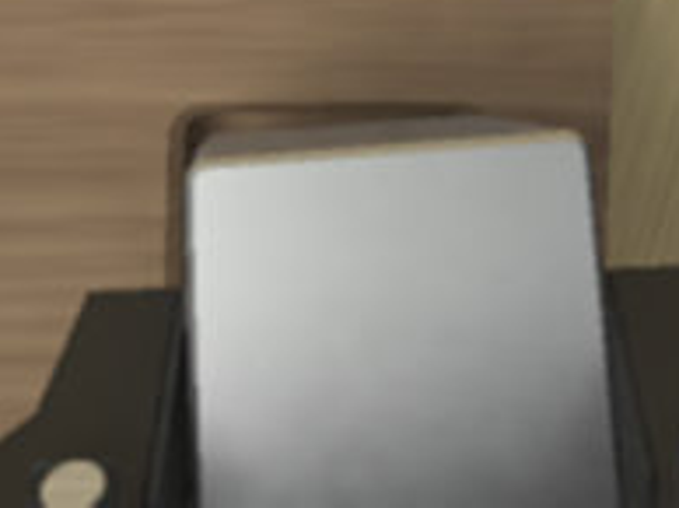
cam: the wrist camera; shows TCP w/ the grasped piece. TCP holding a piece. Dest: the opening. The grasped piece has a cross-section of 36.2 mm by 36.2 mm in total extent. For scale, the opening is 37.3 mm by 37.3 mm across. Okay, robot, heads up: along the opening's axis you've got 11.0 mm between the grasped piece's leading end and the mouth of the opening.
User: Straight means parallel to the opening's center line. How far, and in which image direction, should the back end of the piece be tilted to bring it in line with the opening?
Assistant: 3° to the left
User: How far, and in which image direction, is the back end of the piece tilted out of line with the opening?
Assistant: 3° to the right
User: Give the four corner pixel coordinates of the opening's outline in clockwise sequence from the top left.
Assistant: (183, 119), (476, 116), (467, 401), (177, 408)
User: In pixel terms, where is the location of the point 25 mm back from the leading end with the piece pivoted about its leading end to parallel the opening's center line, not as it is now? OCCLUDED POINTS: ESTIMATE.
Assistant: (371, 400)
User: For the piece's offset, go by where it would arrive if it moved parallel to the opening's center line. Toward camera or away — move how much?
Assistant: 2.3 mm away from the camera.
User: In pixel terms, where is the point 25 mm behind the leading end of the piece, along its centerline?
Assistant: (373, 315)
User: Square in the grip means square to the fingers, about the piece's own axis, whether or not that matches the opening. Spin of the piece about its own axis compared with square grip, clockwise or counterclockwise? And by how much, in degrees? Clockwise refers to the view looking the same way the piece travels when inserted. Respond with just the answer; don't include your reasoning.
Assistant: 2° counterclockwise
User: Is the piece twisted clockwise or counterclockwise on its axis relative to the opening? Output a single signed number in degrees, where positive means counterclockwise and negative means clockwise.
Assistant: 4
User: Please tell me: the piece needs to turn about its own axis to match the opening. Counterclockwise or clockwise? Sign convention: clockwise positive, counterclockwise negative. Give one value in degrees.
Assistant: 4
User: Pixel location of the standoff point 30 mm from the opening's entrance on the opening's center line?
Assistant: (340, 394)
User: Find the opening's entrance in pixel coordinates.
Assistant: (327, 261)
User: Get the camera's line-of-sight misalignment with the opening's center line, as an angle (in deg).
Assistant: 26
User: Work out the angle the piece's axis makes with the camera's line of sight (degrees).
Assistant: 8
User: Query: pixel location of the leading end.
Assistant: (355, 282)
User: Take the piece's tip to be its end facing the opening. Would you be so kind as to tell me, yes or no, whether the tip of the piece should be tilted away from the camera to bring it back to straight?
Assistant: No
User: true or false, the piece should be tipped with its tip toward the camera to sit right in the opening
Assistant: true
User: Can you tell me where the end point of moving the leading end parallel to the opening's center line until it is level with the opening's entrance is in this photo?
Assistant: (349, 240)
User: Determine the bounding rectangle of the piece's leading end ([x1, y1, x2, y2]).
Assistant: [206, 120, 509, 458]
